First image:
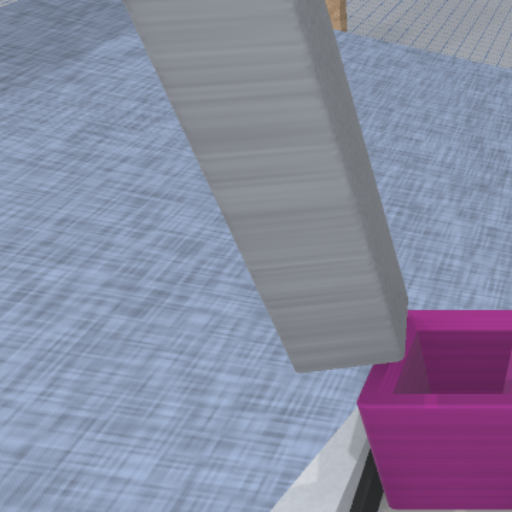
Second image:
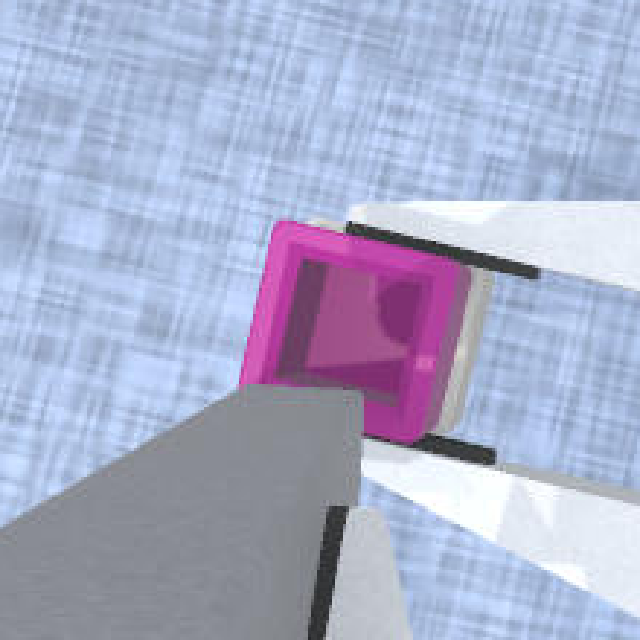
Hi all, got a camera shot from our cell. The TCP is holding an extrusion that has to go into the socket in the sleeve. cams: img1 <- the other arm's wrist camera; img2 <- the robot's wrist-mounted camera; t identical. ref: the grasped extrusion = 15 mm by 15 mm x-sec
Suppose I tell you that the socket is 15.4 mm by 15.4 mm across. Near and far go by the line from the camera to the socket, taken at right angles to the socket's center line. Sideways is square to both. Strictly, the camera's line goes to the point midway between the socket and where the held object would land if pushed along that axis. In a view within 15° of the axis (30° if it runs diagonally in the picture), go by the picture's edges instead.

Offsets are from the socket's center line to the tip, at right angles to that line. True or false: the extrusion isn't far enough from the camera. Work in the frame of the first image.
False

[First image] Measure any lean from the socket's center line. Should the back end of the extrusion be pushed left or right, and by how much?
Right, 2°

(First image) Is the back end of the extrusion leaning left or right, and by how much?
Left, 2°

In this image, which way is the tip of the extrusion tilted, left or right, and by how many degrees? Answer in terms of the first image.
Right, 2 degrees

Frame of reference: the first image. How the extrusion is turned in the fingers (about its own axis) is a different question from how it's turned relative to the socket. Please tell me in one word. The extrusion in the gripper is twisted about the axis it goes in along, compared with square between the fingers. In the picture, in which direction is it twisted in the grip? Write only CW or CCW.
CW

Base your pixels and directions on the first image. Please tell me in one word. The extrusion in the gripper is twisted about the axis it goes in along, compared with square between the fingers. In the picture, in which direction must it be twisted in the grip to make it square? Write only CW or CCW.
CCW

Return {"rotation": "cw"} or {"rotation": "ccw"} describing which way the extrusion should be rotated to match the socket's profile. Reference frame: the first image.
{"rotation": "cw"}

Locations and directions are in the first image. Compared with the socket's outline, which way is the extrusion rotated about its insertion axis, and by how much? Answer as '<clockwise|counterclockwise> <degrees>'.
counterclockwise 10

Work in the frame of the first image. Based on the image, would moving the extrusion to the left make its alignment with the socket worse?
Yes

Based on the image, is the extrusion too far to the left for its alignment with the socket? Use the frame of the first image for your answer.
Yes

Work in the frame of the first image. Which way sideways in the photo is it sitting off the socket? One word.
left

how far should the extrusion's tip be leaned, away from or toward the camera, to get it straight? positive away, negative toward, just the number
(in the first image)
-6°

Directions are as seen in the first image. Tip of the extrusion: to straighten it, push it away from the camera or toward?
Toward

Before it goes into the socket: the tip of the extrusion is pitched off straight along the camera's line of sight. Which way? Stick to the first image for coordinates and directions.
Away from the lens
